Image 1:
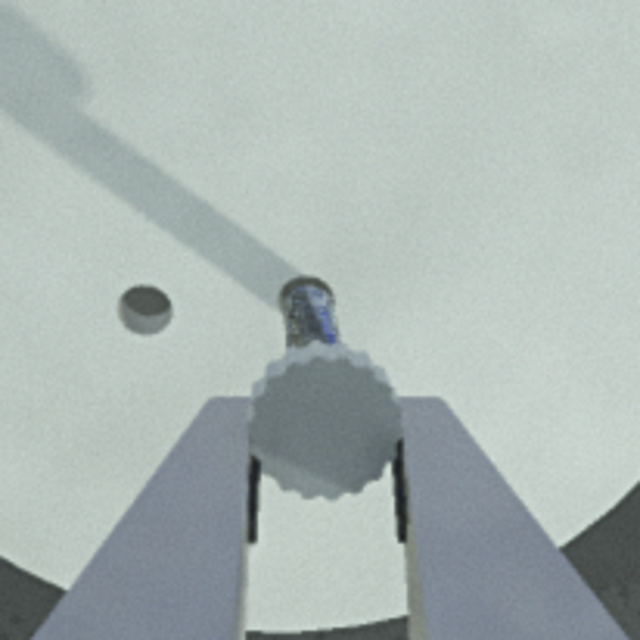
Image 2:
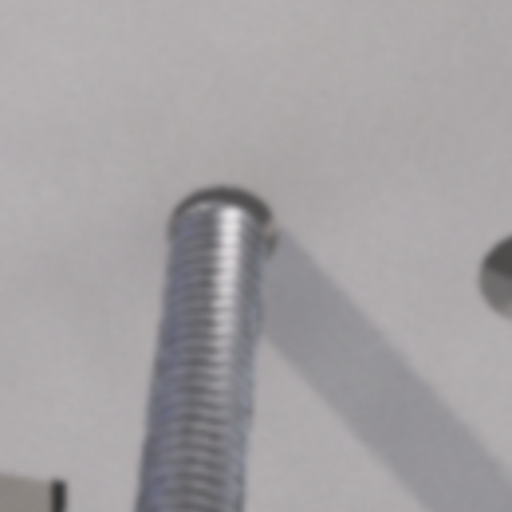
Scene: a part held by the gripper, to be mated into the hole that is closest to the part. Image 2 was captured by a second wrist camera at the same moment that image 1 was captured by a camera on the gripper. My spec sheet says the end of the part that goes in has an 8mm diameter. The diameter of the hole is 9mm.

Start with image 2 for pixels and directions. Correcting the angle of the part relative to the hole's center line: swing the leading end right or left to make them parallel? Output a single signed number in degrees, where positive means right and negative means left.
-4

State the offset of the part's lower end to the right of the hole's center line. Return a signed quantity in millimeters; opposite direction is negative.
-0.3

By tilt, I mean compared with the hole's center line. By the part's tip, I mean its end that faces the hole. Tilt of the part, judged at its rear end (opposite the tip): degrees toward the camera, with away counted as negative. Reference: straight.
-9°

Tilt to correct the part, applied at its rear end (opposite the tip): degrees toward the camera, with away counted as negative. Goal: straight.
9°

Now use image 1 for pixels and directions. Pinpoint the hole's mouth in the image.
(306, 301)

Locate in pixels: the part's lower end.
(308, 309)

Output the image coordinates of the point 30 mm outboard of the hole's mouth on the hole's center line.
(307, 399)

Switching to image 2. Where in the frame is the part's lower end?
(218, 238)

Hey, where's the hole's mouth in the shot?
(222, 233)

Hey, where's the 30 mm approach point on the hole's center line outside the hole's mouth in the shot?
(220, 454)

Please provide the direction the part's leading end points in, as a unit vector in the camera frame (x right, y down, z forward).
[0.09, -0.65, 0.76]

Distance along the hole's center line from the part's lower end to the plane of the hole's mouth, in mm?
1.6 mm

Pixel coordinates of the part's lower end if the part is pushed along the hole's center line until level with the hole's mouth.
(218, 227)

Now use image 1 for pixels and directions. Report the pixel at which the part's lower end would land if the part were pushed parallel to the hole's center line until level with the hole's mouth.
(308, 304)

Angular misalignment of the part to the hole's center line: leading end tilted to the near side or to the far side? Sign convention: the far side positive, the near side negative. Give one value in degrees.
10

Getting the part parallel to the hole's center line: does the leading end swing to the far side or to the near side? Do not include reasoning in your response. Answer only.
near side

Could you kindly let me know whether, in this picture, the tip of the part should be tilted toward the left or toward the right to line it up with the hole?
The tip should be tilted toward the right.

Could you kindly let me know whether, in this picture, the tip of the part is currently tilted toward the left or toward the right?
The tip is tilted toward the left.
